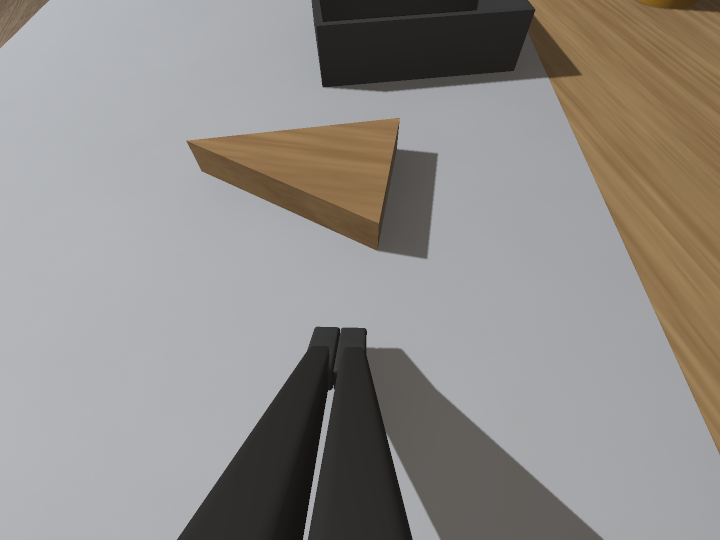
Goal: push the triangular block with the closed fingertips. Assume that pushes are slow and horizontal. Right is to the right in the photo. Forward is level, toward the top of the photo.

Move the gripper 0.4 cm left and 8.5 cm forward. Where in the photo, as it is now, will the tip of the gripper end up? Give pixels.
(336, 172)

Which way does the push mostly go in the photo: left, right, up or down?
up

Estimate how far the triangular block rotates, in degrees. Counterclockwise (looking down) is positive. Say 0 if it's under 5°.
29

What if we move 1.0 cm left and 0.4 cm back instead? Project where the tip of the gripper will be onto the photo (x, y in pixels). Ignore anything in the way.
(312, 346)
